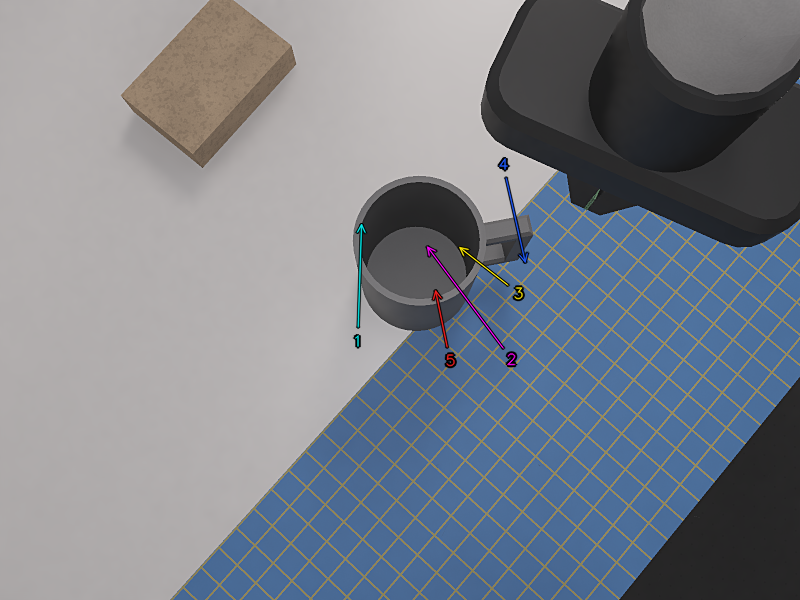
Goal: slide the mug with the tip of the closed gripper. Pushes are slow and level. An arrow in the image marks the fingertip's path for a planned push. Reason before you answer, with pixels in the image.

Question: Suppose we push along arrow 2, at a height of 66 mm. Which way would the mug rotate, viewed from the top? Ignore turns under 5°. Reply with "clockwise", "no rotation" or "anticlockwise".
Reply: Center of mass: (428, 260)
Path: (503, 348) to (427, 247)
The line of the push goes through the center of mass.
That leaves almost no lever to turn it.
Answer: no rotation
